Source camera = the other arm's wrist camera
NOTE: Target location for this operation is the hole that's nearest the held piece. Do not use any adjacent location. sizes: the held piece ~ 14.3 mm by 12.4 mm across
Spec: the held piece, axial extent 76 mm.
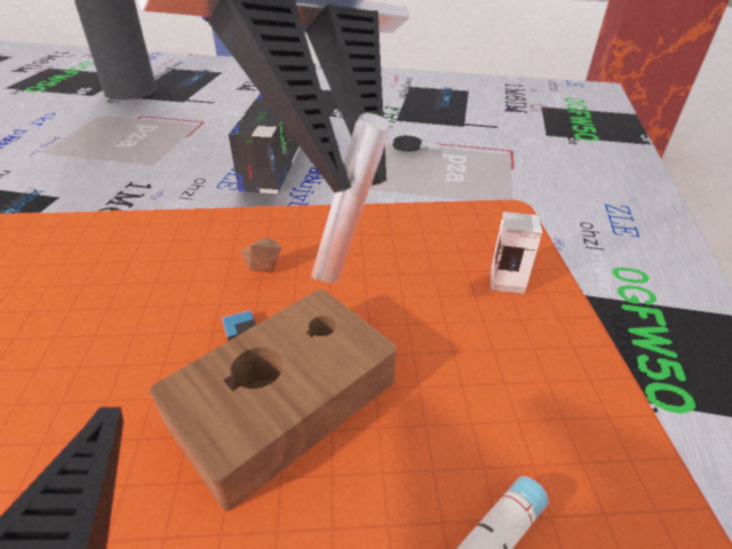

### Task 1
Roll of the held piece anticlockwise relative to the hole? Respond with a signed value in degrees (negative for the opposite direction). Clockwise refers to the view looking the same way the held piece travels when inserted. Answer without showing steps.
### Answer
-1
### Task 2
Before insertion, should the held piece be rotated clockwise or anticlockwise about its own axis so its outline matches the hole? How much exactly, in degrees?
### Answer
Anticlockwise, 1°
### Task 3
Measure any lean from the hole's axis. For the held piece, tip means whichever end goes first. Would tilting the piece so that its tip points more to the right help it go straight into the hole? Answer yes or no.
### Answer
yes
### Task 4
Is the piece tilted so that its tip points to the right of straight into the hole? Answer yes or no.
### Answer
no
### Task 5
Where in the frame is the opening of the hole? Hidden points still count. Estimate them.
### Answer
(322, 326)
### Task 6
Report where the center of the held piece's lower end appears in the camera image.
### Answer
(326, 274)
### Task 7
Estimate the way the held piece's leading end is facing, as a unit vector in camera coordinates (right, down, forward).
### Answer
[-0.28, 0.76, 0.59]
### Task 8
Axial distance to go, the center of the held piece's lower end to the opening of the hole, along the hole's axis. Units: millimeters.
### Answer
31.7 mm
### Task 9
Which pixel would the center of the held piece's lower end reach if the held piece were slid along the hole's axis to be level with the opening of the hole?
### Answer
(329, 322)
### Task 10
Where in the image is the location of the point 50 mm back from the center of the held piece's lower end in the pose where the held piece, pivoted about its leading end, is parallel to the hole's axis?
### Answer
(321, 178)
